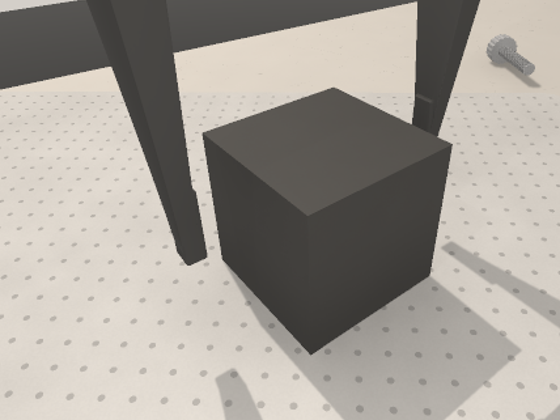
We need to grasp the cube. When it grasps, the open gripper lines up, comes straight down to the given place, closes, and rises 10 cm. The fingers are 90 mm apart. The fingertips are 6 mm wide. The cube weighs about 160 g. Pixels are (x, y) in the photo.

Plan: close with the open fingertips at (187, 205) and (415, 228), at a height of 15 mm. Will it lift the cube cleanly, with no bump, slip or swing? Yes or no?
No
